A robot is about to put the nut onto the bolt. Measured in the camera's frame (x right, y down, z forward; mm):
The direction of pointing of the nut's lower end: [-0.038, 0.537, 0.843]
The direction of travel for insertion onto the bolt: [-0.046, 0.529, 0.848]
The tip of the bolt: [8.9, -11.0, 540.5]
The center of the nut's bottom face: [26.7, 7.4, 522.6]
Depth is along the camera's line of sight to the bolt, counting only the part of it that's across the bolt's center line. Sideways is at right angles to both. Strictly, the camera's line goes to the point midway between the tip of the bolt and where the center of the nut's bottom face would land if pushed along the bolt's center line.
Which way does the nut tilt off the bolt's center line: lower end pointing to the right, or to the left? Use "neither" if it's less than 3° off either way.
neither

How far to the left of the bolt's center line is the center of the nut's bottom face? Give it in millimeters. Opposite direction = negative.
-20.8

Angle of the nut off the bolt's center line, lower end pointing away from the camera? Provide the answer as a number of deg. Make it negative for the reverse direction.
0

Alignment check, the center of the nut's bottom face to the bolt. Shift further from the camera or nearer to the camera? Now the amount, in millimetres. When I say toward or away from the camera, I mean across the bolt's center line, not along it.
further, 22.5 mm
